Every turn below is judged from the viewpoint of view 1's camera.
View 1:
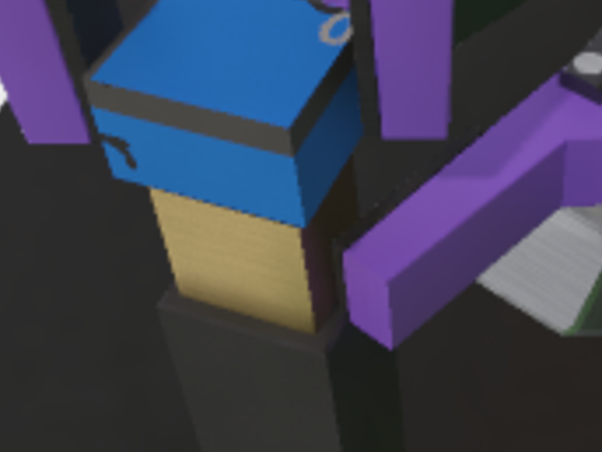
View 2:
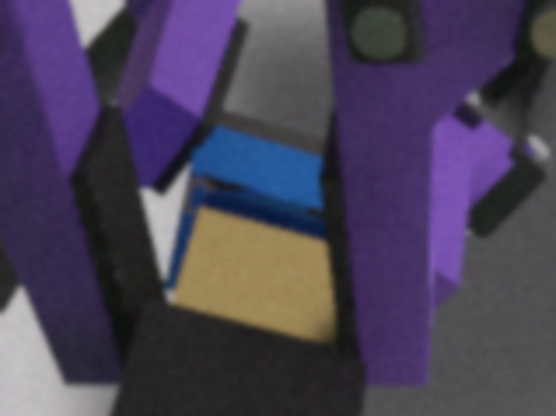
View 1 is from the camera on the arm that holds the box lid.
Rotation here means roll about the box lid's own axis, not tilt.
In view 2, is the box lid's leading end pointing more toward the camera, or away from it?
Toward
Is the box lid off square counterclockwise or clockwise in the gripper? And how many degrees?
20° clockwise
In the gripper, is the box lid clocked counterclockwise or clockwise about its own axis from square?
Clockwise
